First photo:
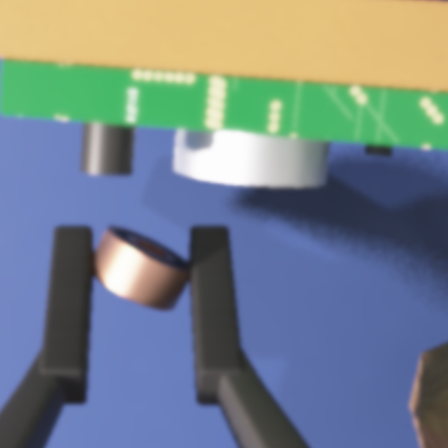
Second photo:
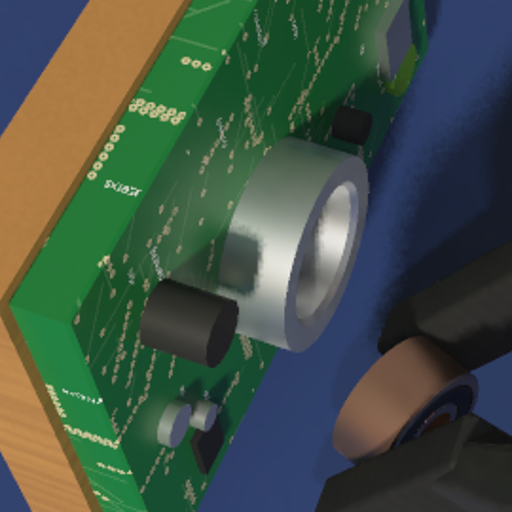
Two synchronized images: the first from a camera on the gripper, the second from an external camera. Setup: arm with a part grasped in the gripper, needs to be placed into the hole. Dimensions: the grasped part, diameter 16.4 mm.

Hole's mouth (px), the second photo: (327, 254)
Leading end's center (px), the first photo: (151, 248)
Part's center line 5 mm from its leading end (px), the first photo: (138, 274)
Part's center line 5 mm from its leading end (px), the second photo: (414, 420)
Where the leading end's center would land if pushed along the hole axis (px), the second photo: (276, 358)
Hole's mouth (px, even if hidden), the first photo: (248, 175)
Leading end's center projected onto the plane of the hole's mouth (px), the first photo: (157, 168)
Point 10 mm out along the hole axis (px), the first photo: (242, 235)
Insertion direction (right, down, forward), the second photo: [-0.93, -0.26, 0.25]
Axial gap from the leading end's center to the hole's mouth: 14 mm
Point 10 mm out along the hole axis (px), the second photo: (404, 278)
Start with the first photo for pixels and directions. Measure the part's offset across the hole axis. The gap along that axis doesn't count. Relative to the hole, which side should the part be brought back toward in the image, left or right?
Right
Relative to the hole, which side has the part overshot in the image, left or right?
Left
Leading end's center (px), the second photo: (383, 394)
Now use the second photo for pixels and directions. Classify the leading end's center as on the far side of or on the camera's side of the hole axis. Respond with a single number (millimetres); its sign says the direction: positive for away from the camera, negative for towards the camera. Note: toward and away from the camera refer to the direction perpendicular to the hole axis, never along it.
-7
